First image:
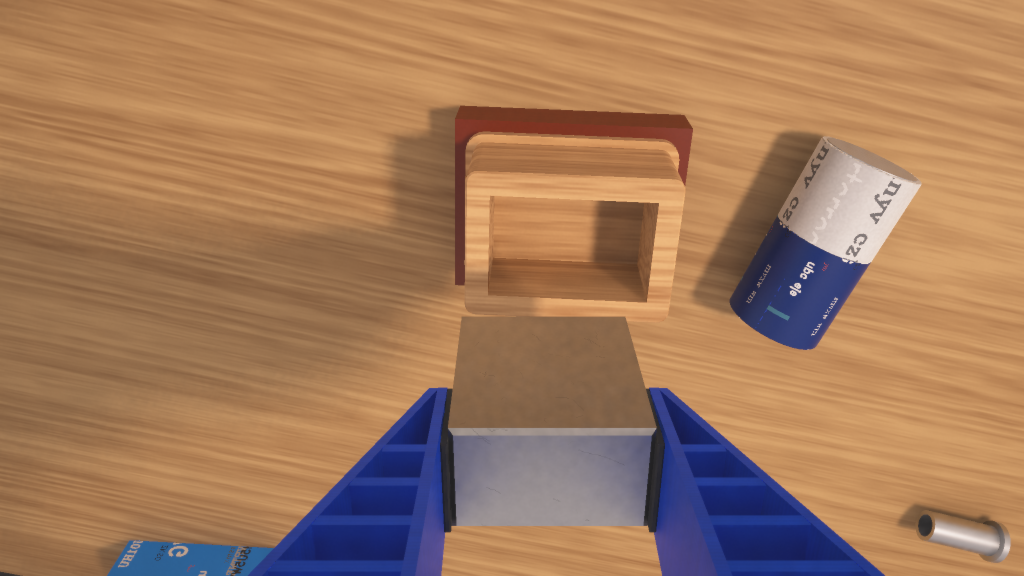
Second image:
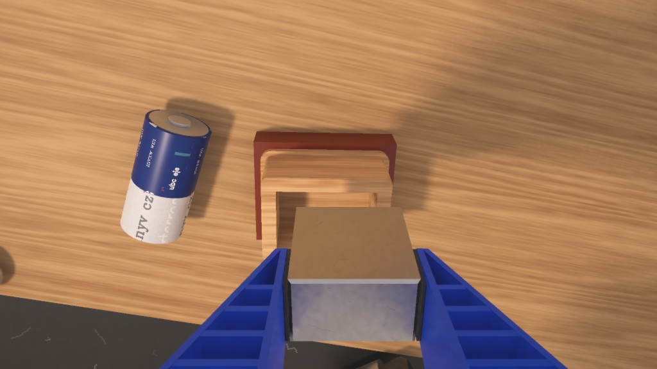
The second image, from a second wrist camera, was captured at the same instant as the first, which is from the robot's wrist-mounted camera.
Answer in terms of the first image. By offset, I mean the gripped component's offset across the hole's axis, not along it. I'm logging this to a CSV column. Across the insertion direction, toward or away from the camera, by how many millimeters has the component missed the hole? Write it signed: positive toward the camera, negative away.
-11

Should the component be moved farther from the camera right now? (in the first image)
No

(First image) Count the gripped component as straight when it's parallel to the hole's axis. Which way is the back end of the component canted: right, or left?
It's canted right.

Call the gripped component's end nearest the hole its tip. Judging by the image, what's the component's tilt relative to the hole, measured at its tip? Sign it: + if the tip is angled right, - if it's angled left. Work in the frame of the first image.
-2°

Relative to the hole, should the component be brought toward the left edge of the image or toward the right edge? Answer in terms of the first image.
It should be brought toward the right edge.

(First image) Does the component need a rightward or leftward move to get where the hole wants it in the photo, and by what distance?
Rightward, 7 mm

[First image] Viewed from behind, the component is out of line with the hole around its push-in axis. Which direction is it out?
Counterclockwise

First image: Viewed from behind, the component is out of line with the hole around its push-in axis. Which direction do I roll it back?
Clockwise
